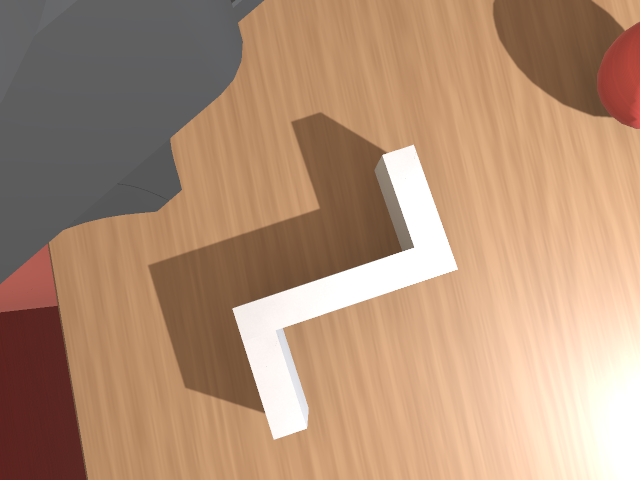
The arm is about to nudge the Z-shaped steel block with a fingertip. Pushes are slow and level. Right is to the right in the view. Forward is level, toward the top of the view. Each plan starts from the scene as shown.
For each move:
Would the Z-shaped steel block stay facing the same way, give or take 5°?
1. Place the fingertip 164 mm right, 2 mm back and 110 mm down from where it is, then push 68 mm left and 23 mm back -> Yes.
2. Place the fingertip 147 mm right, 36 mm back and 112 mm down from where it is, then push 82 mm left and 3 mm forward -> No.
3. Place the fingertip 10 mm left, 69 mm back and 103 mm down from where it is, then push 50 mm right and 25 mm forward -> Yes.
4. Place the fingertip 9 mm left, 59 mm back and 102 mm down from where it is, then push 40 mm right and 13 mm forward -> Yes.
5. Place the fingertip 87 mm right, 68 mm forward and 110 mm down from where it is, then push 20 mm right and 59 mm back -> No.
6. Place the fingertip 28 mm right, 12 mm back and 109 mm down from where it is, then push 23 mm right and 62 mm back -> No.
